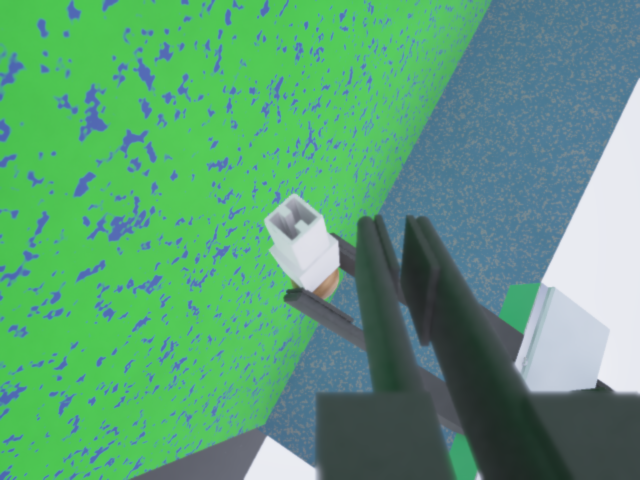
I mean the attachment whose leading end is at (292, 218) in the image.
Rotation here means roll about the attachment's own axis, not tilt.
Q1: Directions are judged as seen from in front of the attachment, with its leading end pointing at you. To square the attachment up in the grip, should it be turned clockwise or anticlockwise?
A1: anticlockwise
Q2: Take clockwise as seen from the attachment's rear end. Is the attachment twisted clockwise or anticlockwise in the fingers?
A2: anticlockwise
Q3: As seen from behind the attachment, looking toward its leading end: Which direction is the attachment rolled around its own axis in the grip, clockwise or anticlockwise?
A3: anticlockwise
